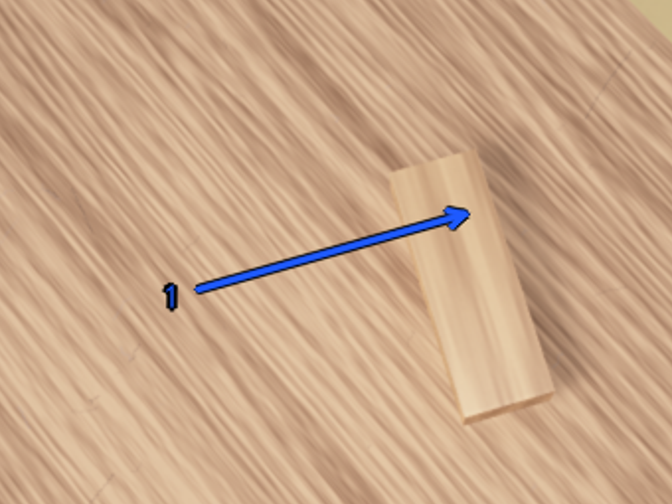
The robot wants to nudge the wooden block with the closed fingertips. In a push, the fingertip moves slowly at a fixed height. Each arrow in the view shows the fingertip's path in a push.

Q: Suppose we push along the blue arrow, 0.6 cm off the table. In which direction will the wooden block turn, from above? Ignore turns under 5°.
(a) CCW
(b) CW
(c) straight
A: b
